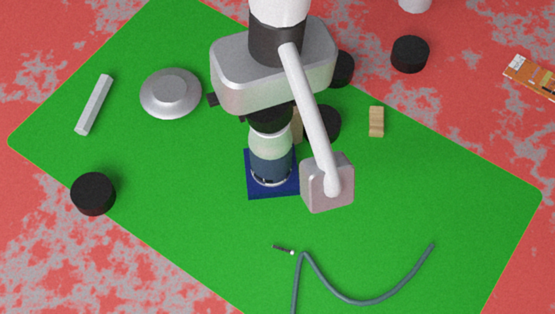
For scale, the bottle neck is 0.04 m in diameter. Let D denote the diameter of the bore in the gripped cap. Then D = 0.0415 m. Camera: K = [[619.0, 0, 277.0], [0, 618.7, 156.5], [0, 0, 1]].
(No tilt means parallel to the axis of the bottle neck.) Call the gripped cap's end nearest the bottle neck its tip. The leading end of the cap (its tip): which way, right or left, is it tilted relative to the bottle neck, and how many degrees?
Right, 10°
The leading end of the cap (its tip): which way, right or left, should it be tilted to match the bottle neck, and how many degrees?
Left, 10°
